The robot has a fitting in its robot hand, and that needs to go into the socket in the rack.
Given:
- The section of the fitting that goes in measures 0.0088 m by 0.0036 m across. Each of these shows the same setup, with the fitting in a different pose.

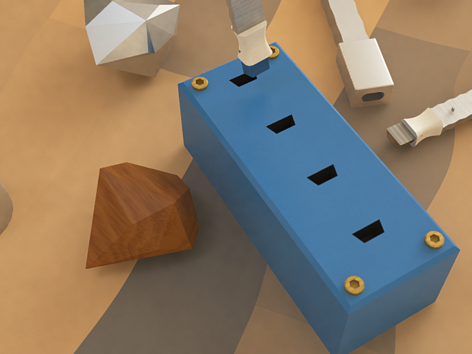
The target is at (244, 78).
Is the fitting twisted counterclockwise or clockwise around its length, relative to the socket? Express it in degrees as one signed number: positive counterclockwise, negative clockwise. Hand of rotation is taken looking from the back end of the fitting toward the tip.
1
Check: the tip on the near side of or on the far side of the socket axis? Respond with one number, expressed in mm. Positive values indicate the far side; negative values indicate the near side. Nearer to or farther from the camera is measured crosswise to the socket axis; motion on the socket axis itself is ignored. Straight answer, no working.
-3
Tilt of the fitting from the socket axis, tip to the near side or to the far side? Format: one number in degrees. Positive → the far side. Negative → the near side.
-5
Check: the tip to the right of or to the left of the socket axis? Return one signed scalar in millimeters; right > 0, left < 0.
4
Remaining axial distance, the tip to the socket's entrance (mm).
7 mm

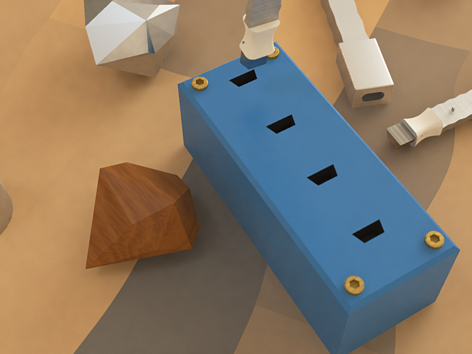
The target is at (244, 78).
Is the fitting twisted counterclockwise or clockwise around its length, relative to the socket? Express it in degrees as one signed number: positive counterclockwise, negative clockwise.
-3
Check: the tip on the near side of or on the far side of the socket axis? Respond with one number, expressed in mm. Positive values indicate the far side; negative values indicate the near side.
-4
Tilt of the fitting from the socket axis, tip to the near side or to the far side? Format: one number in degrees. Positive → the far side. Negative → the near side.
1
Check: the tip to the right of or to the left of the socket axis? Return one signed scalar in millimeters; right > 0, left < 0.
3
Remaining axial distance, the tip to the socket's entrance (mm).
12 mm

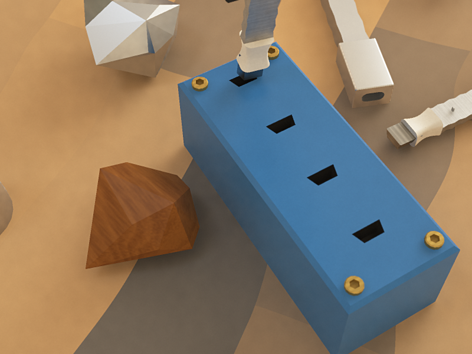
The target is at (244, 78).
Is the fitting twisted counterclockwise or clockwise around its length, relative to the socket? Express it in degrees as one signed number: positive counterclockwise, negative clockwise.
-10
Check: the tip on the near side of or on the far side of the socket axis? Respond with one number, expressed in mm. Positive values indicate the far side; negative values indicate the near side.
1
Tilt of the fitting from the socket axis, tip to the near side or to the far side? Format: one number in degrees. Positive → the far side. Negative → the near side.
4
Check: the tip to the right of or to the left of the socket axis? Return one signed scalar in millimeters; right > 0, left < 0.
2
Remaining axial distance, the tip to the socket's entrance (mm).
0 mm

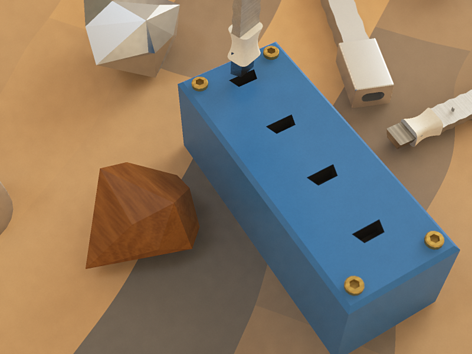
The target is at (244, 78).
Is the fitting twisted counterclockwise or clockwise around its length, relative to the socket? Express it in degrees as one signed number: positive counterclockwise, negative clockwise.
20
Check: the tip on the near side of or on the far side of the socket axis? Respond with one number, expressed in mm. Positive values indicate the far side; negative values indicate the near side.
2
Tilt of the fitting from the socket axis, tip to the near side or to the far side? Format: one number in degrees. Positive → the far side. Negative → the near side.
-2
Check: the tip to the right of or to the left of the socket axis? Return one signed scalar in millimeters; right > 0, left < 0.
-1
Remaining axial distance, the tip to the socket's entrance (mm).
2 mm

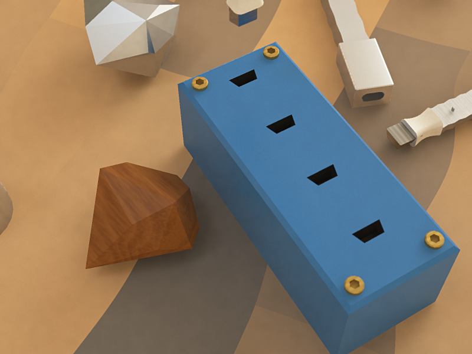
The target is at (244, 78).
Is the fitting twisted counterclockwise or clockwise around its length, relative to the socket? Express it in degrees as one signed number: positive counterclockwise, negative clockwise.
0
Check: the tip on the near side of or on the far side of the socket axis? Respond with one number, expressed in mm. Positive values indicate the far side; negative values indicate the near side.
0
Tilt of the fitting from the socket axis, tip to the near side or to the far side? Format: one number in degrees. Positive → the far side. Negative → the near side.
0
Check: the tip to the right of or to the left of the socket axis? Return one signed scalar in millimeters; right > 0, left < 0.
0
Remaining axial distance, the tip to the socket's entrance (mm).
26 mm

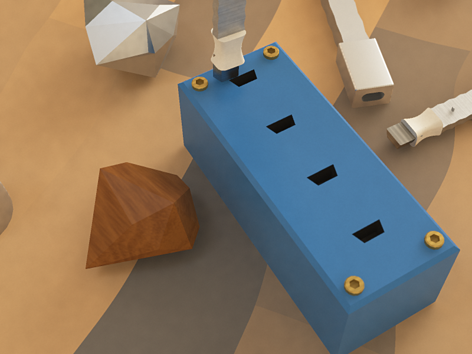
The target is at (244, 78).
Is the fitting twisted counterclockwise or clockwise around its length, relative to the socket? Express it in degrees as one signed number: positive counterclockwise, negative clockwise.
0
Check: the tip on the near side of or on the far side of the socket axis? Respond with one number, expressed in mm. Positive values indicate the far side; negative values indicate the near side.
1
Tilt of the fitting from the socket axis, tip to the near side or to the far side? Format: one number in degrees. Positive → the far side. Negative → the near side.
-6
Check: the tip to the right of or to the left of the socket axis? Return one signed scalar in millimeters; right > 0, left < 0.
-6
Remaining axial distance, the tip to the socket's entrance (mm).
1 mm

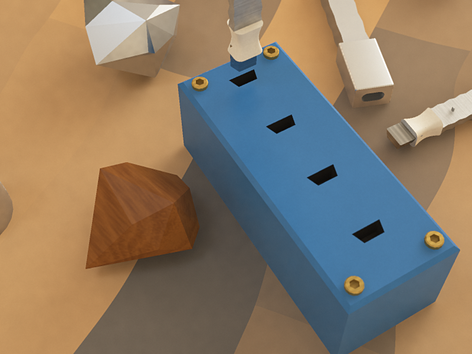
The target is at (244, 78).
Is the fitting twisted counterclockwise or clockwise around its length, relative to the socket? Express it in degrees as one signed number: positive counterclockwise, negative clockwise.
0
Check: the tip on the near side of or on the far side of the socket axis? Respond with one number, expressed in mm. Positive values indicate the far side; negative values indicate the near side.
0
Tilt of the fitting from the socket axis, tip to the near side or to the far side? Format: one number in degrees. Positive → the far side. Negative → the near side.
0
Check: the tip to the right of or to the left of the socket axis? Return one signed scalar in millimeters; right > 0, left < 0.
0
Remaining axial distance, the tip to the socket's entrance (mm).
6 mm

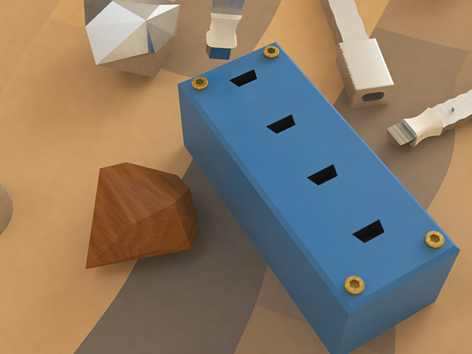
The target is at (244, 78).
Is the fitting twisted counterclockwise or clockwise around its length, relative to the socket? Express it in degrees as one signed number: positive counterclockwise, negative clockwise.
-28
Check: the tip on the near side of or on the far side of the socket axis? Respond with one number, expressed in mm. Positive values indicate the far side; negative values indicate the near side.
6
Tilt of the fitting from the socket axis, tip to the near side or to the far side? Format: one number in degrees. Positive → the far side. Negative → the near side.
-5
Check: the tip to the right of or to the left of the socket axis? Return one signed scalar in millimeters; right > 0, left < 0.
-8
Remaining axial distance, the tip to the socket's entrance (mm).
5 mm
